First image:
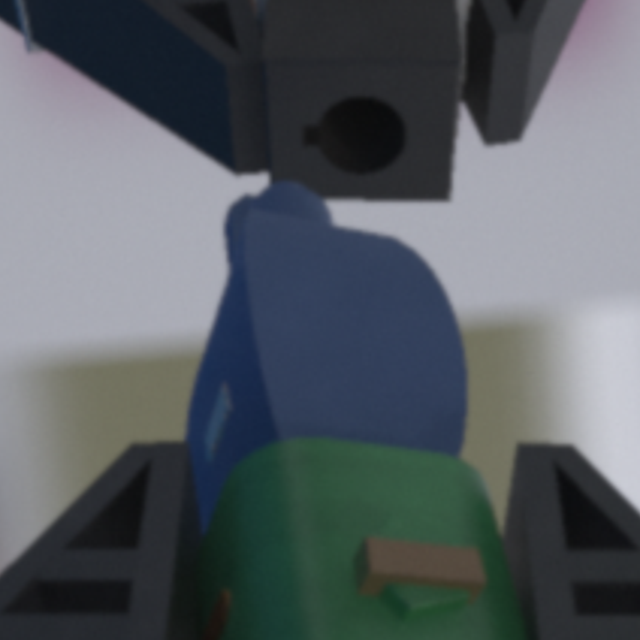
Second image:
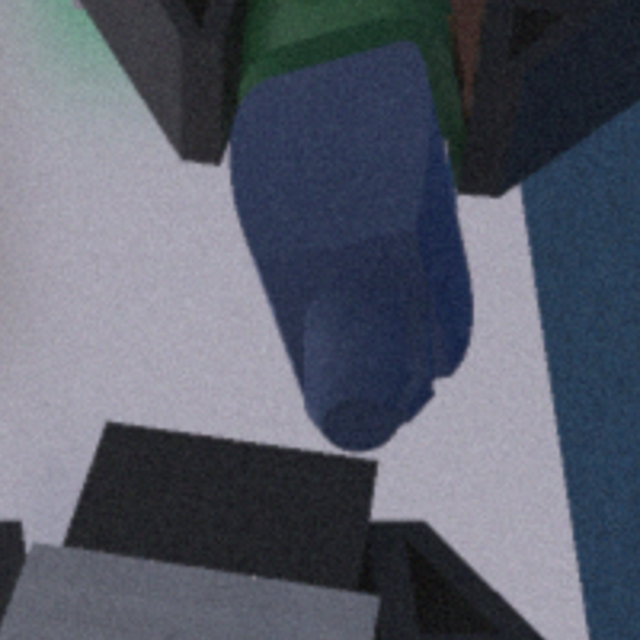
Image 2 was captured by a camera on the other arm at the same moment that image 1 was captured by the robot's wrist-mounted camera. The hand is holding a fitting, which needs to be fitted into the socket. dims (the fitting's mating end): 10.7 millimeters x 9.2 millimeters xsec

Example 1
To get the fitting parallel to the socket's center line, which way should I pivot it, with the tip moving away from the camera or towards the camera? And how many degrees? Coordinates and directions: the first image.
towards, 1 degree
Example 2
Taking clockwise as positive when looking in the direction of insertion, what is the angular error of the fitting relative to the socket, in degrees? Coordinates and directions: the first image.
19°
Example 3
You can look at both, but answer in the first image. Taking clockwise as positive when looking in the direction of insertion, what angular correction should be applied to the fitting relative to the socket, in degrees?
-19°
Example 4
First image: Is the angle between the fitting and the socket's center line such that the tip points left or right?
left
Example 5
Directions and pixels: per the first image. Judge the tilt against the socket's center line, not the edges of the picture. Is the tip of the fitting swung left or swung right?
It's swung left.
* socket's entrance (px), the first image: [361, 136]
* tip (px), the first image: [283, 207]
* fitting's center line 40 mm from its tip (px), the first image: [334, 518]
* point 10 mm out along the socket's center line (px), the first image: [361, 196]
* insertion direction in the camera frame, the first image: [0.00, -0.81, 0.59]
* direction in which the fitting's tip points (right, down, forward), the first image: [-0.14, -0.80, 0.59]
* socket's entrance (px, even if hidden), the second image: [238, 516]
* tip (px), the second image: [359, 425]
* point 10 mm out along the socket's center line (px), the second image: [261, 427]
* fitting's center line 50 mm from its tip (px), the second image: [354, 90]
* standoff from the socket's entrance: 11.8 mm
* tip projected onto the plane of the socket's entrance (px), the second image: [339, 531]
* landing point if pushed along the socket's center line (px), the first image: [287, 136]
